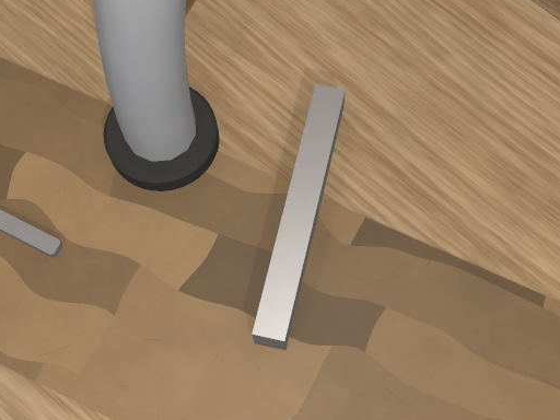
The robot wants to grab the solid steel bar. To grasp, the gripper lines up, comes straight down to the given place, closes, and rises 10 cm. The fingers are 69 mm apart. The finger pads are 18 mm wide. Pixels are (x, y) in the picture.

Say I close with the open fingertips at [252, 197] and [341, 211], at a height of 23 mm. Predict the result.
It's held firmly, and lifts cleanly.
